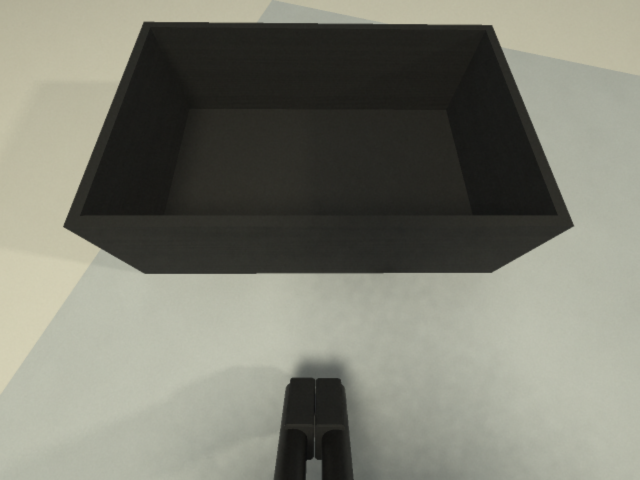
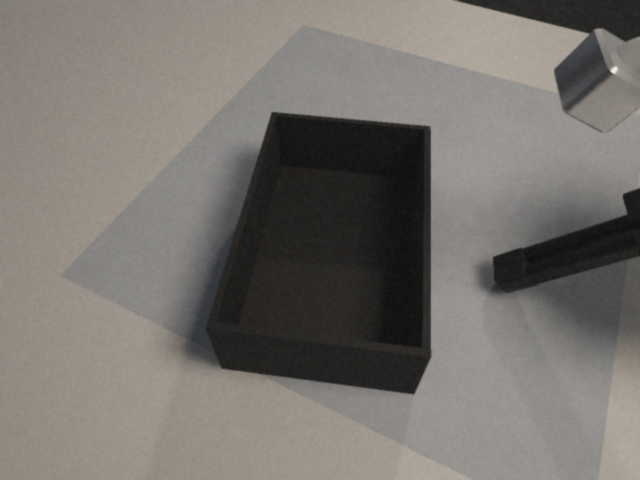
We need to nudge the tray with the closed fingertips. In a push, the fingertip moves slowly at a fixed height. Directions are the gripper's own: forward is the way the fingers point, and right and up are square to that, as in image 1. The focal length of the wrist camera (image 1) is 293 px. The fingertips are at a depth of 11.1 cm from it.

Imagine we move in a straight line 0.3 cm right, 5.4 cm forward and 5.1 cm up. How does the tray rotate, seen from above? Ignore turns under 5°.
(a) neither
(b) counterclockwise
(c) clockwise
a

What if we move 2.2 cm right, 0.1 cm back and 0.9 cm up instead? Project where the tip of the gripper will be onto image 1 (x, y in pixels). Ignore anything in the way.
[377, 378]
